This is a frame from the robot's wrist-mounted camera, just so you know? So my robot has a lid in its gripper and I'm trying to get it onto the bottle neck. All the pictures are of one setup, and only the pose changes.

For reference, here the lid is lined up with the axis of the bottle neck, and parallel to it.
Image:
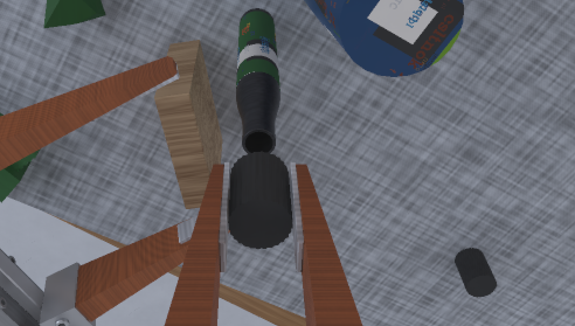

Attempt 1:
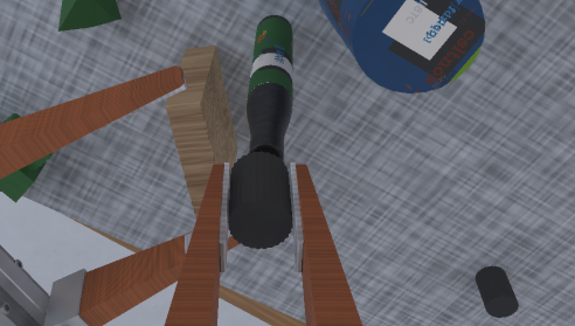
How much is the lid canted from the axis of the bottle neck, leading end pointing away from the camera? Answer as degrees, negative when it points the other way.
0
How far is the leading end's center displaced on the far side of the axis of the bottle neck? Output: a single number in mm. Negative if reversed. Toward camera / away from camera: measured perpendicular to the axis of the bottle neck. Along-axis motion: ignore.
-0.8

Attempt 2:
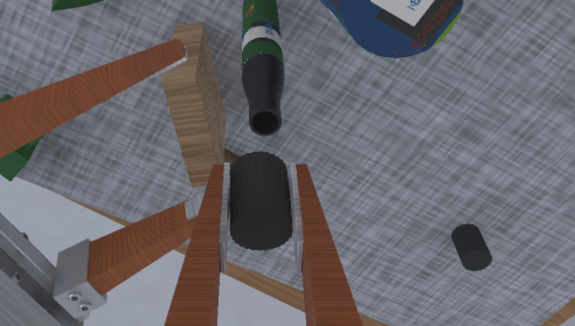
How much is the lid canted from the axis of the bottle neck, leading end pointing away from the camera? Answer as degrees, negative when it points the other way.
-8
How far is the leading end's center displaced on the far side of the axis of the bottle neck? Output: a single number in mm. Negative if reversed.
0.4

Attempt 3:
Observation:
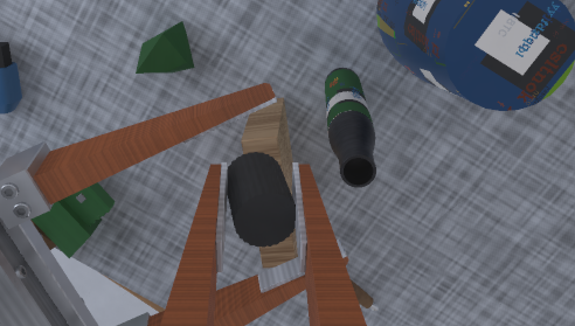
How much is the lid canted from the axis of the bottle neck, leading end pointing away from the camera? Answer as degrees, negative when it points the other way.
-8
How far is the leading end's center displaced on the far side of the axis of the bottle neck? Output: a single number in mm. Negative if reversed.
-0.6

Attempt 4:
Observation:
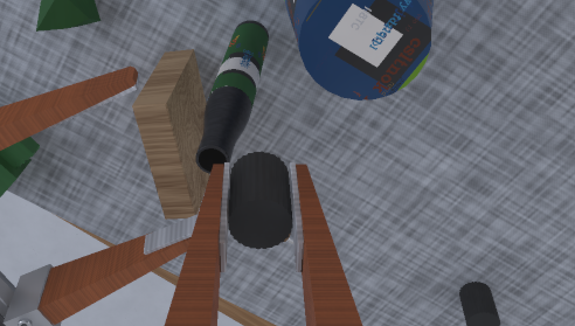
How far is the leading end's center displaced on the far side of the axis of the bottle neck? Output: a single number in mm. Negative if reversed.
-5.9

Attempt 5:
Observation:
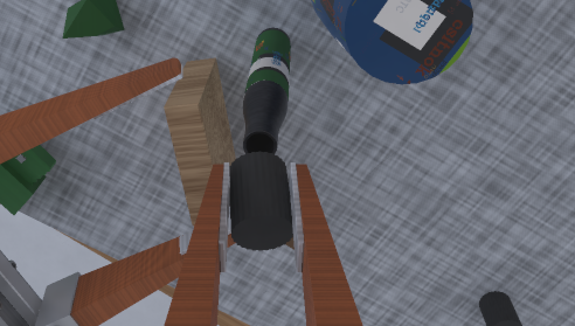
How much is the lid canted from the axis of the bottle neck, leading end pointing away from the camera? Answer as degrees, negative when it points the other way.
-19
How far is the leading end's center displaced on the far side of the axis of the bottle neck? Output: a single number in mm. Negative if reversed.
1.5

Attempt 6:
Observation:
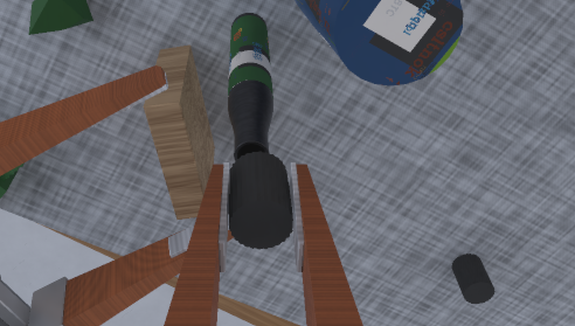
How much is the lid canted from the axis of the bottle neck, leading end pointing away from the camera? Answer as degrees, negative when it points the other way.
0
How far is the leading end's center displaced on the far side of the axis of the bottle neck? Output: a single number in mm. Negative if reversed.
0.5

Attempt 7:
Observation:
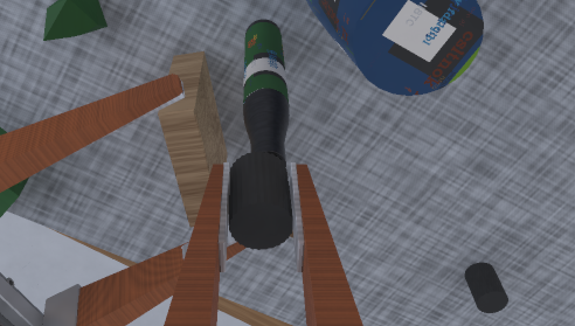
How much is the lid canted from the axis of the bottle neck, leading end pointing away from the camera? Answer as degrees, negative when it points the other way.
-3
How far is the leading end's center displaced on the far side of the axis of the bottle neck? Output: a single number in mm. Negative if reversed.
-1.8
